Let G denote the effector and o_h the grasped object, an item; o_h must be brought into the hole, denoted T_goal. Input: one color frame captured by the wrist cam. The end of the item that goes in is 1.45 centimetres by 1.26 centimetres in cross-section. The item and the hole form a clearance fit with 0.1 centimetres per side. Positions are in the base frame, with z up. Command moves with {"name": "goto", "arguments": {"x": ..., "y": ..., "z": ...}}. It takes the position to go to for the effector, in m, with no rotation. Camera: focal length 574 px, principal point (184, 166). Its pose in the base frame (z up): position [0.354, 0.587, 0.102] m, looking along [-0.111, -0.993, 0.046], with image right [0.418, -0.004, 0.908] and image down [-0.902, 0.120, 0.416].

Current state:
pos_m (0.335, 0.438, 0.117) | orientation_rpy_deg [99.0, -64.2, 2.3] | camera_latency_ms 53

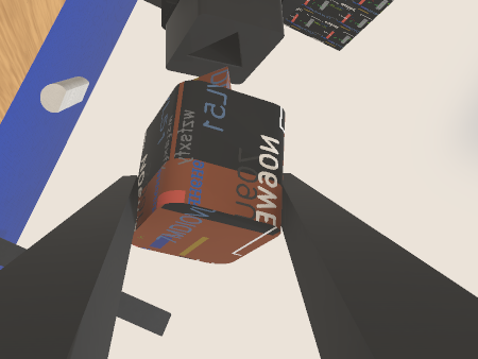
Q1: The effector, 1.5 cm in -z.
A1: {"name": "goto", "arguments": {"x": 0.335, "y": 0.438, "z": 0.102}}
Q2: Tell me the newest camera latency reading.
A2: 53 ms
